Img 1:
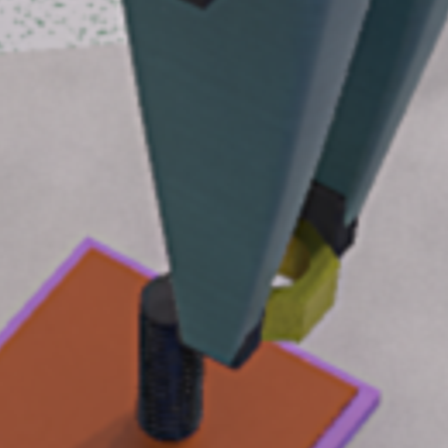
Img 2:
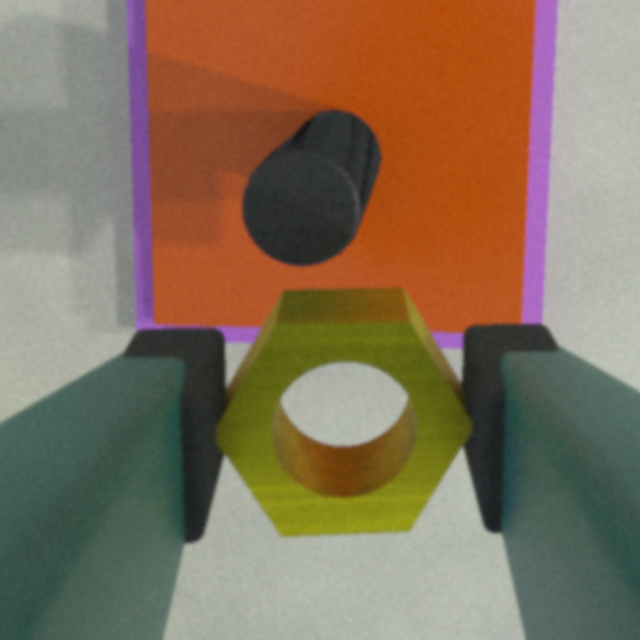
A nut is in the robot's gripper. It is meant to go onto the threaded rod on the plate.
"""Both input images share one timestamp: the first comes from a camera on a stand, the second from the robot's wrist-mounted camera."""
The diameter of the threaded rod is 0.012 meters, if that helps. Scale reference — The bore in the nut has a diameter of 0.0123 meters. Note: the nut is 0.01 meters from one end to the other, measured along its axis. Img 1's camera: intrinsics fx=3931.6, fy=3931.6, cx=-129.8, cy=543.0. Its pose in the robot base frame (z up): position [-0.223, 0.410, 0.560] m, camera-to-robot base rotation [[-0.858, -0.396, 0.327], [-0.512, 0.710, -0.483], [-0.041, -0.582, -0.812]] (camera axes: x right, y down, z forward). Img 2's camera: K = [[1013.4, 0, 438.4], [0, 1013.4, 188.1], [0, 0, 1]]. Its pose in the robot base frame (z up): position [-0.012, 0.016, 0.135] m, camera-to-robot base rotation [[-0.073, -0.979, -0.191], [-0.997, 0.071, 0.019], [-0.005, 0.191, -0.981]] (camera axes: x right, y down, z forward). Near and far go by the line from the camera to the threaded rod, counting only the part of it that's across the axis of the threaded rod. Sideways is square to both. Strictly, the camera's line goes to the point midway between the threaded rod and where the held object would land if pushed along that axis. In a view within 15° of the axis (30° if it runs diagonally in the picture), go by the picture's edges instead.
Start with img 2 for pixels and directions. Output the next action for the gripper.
Swing the nut's tail end 5° to the left, pivoting on its leading end. Shift the nut 10.1 mm to the left and 13.0 mm toward the viewer. Then slide it straight on.
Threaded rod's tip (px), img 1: [173, 297]
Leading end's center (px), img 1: [268, 300]
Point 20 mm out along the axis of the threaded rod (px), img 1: [175, 221]
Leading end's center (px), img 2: [344, 385]
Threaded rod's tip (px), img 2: [300, 210]
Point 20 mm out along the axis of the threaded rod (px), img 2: [264, 265]
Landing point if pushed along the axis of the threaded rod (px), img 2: [349, 365]
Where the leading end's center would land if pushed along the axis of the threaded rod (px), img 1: [267, 319]
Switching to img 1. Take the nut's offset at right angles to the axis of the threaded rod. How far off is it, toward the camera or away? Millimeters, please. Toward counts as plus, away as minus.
+4.0 mm
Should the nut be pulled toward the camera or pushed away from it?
pushed
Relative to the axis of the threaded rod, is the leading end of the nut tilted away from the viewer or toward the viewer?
Toward
